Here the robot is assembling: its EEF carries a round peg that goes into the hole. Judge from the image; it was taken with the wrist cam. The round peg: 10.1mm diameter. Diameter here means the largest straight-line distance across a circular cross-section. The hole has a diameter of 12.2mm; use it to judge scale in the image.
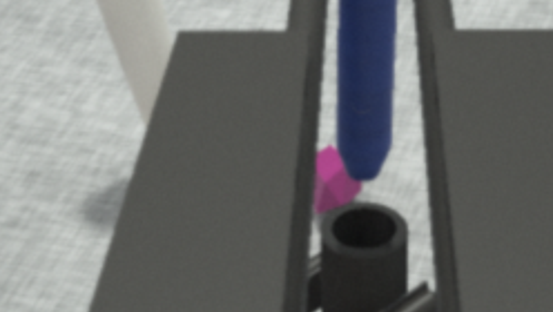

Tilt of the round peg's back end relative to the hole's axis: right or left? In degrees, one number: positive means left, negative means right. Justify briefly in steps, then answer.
Tip at (362, 170)
30 mm back along its center line: (366, 31)
If it were straight, that would be at (362, 23)
The difference has a component of 4.5 px right
At about 5.82 px/mm, that's 4.5 / 5.82 = 0.8 mm
Its back end leans asin(0.8 / 30) = 2° that way, so its tip points left
Answer: -2
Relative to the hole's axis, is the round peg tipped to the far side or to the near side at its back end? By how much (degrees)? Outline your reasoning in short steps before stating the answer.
Tip at (362, 170)
30 mm back along its center line: (366, 31)
If it were straight, that would be at (362, 23)
The difference has a component of 7.4 px to the near side
At about 2.74 px/mm, that's 7.4 / 2.74 = 2.7 mm
Its back end leans asin(2.7 / 30) = 5° that way, so its tip points to the far side
Answer: near side, 5 deg
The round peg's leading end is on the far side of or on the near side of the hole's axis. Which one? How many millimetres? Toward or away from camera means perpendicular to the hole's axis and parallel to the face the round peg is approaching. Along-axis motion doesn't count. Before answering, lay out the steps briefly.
Tip at (362, 170), hole at (364, 227)
Gap along the axis ≈ 13.5 mm
Pushed straight in, it lands at (363, 232)
Its miss has a component of 5.0 px to the near side
Scale that way ≈ 3.4 px/mm
Offset = 5.0 / 3.4 = 1.5 mm
Answer: near side, 1.5 mm
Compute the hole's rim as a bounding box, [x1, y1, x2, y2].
[331, 207, 396, 249]
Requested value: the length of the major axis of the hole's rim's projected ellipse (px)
65 px
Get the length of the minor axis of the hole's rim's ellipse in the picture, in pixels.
41 px
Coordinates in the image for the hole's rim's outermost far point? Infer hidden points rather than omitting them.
(363, 207)
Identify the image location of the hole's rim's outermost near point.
(364, 249)
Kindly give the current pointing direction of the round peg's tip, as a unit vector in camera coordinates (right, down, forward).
[-0.02, 0.91, 0.42]
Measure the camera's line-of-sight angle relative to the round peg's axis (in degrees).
50 deg
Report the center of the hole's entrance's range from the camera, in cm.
23.2 cm
